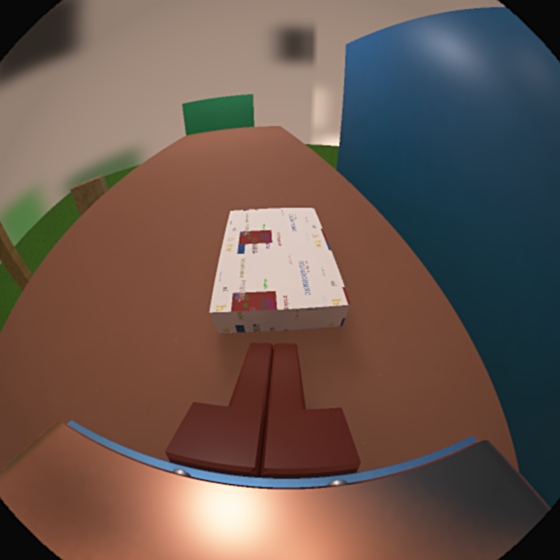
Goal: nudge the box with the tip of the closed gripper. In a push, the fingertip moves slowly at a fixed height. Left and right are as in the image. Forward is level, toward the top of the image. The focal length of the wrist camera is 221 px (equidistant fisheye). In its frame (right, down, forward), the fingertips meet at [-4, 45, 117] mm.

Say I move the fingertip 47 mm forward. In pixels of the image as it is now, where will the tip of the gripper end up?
[275, 296]

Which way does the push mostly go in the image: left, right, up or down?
up

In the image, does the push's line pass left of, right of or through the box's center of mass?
Through it

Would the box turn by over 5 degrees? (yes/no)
no

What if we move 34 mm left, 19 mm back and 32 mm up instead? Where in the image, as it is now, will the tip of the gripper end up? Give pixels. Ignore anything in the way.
[189, 368]

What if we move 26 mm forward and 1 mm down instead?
[273, 324]

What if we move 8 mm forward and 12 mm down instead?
[274, 357]
